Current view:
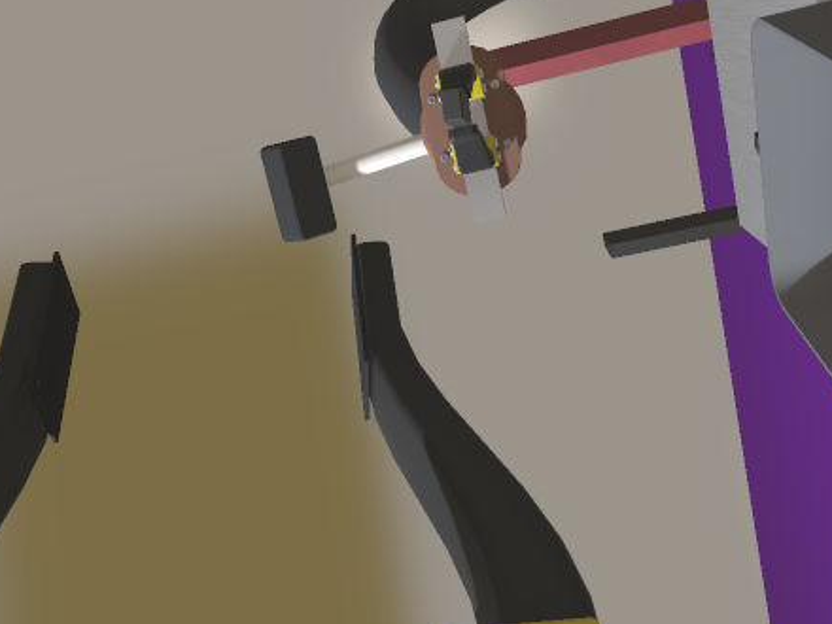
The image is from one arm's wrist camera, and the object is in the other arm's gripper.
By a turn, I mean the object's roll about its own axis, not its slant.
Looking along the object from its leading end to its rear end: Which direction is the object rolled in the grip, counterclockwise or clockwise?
Clockwise
